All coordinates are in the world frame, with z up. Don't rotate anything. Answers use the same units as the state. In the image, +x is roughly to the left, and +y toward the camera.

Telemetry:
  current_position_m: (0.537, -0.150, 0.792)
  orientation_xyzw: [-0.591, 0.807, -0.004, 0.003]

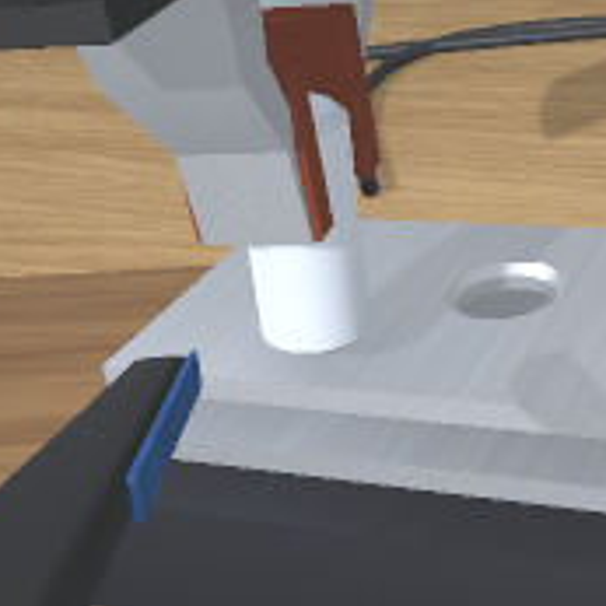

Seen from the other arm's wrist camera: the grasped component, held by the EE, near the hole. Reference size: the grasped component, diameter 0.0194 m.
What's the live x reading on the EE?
0.537 m
